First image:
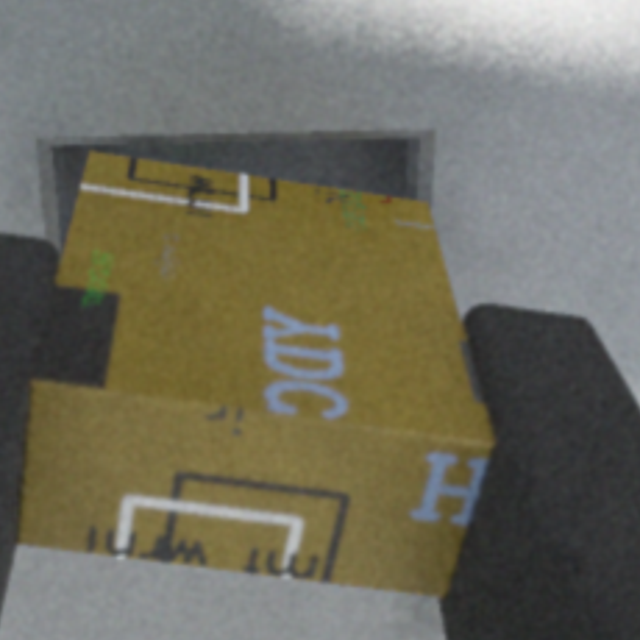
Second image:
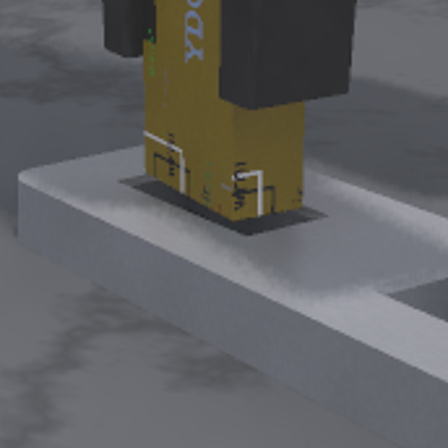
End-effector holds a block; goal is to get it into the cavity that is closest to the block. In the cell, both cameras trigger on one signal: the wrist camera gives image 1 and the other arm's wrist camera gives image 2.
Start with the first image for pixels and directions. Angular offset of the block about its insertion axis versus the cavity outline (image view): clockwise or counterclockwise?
clockwise
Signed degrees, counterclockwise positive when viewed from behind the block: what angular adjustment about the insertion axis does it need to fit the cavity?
+10.0
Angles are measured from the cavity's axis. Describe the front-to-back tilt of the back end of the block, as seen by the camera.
Leaning away from the camera
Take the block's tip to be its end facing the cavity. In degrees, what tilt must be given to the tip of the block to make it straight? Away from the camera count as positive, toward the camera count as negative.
+2.3°
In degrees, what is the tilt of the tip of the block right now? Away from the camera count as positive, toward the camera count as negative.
-2.3°
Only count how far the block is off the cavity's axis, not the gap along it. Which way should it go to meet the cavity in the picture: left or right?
Left
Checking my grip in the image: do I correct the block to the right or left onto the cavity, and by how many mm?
Left, 0.7 mm
